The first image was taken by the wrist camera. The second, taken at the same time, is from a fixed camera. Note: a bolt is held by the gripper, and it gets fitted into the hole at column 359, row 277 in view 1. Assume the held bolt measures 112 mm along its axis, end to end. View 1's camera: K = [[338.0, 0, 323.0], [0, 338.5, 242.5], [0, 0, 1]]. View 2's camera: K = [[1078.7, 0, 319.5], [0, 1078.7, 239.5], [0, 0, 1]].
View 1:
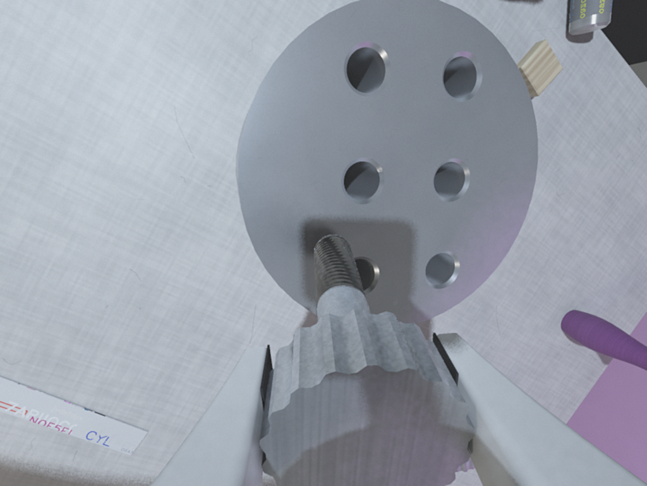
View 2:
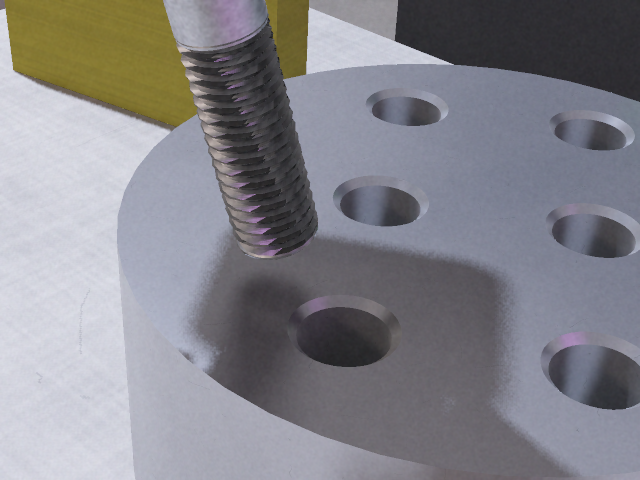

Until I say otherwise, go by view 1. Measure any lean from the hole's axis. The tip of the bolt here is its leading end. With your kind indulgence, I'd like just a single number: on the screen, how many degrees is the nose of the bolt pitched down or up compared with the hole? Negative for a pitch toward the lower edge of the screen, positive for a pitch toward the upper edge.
+7°
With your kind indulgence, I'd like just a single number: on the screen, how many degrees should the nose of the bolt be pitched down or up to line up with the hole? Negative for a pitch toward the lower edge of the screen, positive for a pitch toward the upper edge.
-7°
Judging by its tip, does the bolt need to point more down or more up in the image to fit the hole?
down
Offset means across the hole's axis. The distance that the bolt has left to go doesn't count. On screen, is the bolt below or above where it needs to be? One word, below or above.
above
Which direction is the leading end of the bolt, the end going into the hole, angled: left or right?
right
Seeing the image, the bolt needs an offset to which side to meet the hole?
The right
